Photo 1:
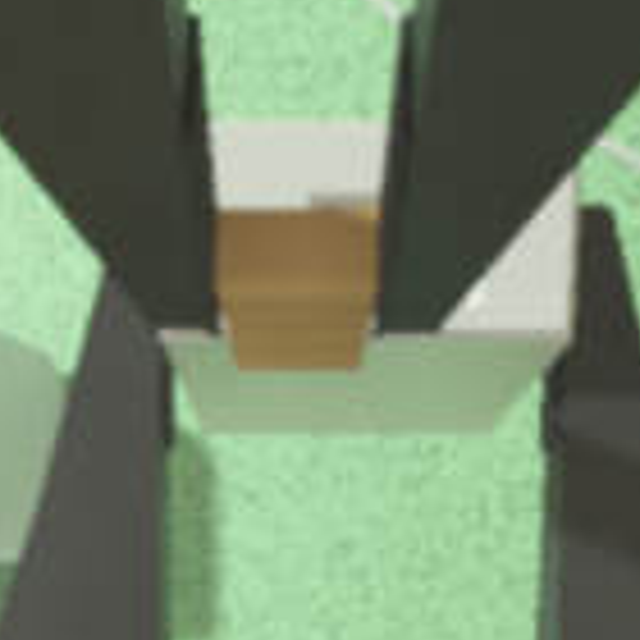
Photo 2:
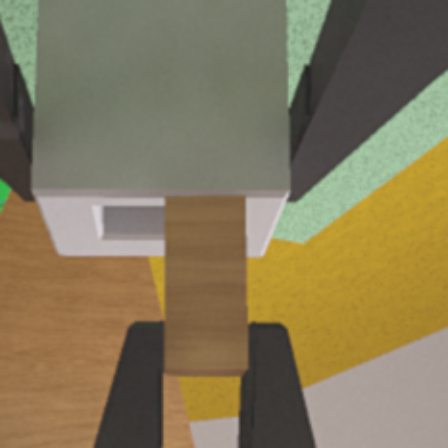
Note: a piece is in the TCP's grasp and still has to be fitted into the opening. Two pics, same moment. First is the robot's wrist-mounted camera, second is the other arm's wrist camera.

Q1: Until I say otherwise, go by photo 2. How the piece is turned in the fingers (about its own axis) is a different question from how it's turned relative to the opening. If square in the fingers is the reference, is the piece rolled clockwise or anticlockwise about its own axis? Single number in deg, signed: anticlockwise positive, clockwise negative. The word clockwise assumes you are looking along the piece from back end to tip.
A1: 0
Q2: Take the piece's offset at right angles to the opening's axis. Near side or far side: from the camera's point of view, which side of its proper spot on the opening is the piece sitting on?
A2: Near side
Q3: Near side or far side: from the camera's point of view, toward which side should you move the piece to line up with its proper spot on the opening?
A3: Far side
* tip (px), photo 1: [298, 341]
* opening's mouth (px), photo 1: [395, 249]
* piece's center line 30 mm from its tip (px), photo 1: [297, 254]
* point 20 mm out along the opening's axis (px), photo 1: [411, 183]
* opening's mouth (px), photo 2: [145, 223]
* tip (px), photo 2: [203, 205]
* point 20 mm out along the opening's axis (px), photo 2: [144, 313]
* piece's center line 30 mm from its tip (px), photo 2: [204, 359]
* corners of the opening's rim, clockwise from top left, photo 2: [96, 208], [192, 208], [188, 238], [102, 237]
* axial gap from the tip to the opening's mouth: 3.0 mm
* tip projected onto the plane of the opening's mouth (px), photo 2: [203, 190]
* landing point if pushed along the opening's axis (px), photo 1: [298, 348]
